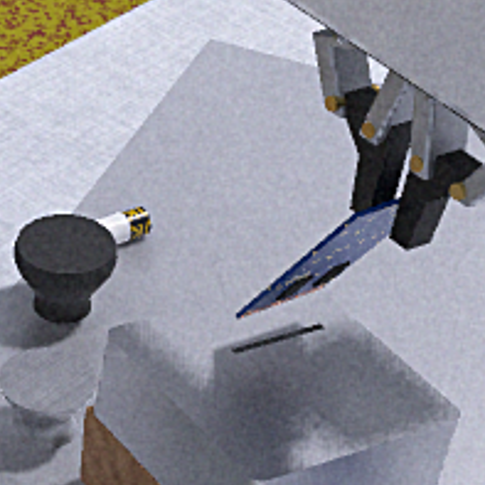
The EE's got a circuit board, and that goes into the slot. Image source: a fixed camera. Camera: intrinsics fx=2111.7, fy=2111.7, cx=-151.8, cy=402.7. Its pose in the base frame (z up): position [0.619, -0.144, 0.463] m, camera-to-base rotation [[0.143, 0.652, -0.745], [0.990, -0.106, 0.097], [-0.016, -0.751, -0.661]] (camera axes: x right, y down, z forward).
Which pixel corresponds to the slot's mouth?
(278, 338)
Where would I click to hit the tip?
(279, 301)
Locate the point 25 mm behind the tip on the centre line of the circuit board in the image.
(321, 266)
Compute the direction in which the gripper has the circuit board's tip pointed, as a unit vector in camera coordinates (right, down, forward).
[-0.30, 0.36, 0.88]
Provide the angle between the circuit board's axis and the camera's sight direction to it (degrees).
38
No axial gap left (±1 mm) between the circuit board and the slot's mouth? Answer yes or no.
No
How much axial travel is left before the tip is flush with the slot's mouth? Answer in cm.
1.15 cm
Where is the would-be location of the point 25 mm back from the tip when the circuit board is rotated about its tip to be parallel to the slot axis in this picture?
(296, 232)
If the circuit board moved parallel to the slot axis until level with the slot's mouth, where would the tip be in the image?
(271, 332)
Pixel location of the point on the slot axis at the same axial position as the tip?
(285, 307)
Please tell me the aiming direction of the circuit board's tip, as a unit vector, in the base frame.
[-0.47, -0.25, -0.85]
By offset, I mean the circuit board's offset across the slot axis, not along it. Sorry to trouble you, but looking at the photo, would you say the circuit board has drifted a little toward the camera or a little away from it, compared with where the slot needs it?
away
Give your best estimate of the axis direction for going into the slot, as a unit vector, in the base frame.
[0.04, -0.10, -0.99]
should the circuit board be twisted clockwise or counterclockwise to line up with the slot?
clockwise
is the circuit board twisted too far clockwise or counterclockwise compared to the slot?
counterclockwise
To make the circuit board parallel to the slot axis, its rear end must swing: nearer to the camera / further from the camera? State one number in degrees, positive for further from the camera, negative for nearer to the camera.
24
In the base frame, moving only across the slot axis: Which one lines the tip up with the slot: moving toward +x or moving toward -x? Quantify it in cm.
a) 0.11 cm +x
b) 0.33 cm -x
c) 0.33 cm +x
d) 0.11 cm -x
c
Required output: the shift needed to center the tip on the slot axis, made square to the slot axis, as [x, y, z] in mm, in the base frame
[3.3, 1.0, 0.0]
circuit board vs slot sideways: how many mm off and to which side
2.3 mm, left
